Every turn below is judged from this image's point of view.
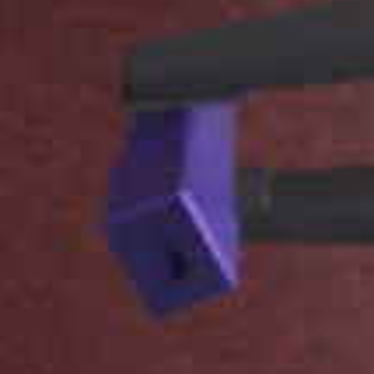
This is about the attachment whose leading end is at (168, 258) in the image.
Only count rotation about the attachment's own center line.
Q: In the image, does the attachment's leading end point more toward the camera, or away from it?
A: toward
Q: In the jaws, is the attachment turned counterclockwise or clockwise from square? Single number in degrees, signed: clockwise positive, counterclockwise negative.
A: -17.9
